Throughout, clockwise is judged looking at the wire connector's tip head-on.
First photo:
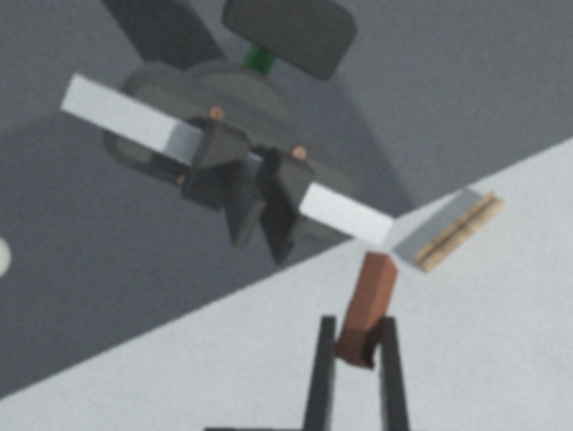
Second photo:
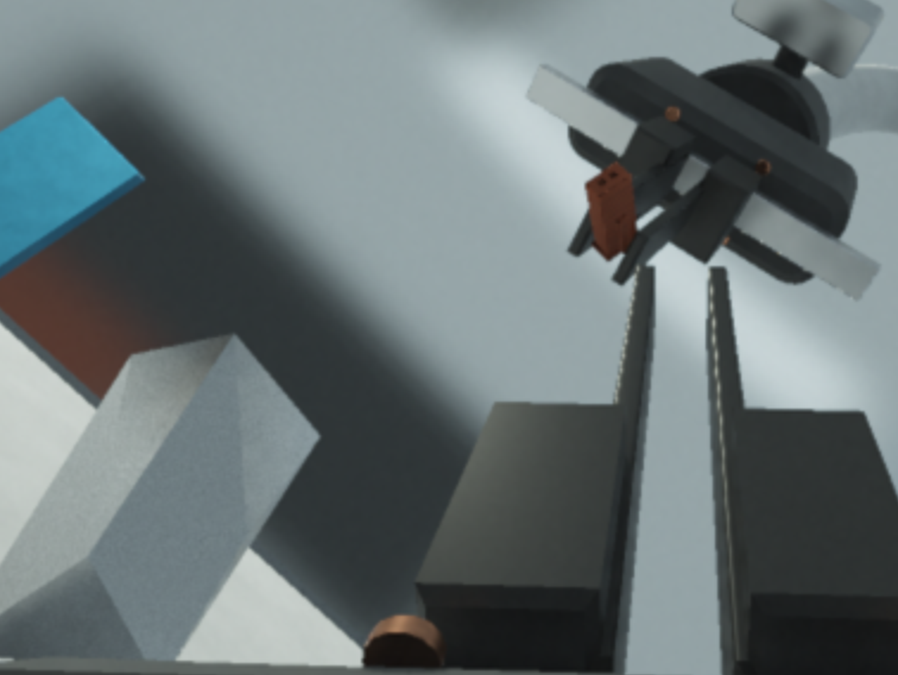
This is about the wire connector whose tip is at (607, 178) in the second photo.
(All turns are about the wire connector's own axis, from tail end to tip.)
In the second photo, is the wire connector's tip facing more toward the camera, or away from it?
Toward
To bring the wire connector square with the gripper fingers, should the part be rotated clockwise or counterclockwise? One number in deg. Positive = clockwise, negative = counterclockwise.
-18
